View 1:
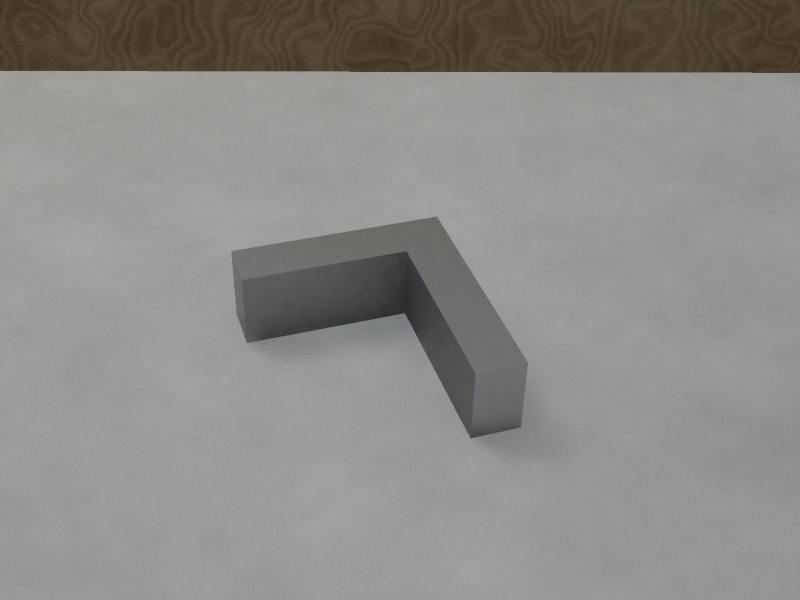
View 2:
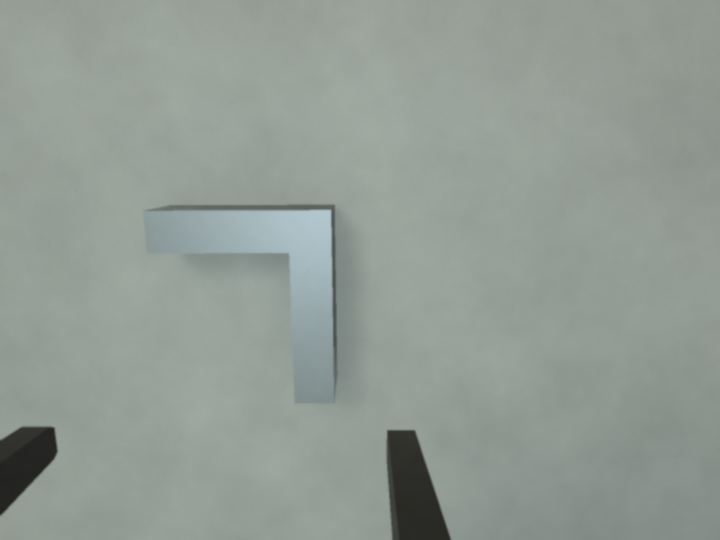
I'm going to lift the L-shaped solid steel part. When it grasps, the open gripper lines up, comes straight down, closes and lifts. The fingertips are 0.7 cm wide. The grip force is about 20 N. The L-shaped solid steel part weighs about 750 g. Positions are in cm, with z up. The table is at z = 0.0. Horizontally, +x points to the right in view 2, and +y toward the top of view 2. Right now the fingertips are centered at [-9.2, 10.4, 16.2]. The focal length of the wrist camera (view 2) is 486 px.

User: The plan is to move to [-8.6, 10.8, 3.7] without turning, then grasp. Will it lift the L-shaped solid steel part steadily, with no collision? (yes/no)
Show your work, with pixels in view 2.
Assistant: Open fingertips: [239, 278] and [386, 279]
Their height above the table: 3.7 cm
Way in: clear.
Between the pads: nothing. They close 0.6 cm short of it.
Answer: no

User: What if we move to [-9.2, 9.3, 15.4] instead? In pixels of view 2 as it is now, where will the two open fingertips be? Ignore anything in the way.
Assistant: [84, 465] and [384, 468]
